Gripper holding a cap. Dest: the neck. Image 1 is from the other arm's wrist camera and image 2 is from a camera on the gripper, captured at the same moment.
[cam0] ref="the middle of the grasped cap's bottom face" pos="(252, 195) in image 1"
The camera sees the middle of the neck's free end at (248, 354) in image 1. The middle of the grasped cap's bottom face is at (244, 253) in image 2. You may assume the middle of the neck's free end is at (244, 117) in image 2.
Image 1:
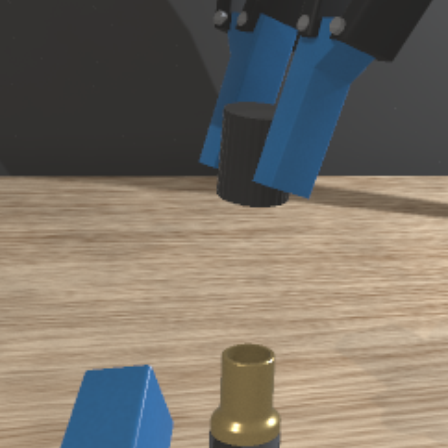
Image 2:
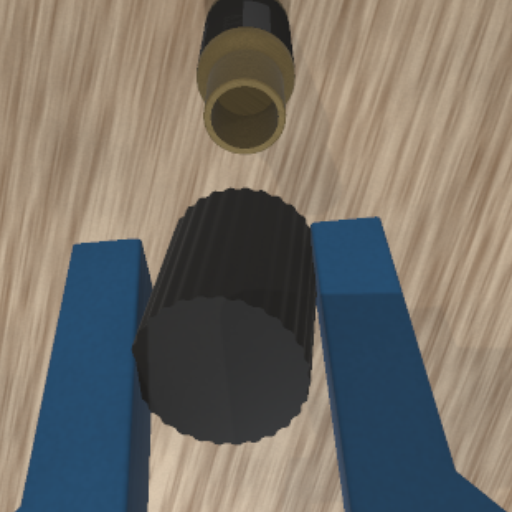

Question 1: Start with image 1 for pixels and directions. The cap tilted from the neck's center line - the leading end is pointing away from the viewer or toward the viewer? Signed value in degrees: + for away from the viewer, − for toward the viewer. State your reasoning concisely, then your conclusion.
If it were straight, the cap would be seen about 76° from end-on
It's seen about 71° from end-on
Its tail end leans 76 - 71 = 5° toward the viewer, so its leading end points away from the viewer
So: 5

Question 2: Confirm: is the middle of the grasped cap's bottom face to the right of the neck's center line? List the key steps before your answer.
Leading end at (252, 195), neck at (248, 354)
Gap along the axis ≈ 50.5 mm
Pushed straight on, it lands at (246, 353)
Its miss has a component of 2.5 px to the left
Scale that way ≈ 3.26 px/mm
Offset = 2.5 / 3.26 = 0.8 mm
So: No
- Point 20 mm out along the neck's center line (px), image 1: (251, 292)
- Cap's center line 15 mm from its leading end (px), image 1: (257, 146)
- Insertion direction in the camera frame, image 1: [-0.07, 0.97, 0.22]
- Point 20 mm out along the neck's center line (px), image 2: (243, 162)
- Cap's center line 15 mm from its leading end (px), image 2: (231, 316)
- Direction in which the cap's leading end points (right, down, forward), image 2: [0.13, -0.35, 0.93]
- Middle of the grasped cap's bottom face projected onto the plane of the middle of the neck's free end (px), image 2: (247, 115)
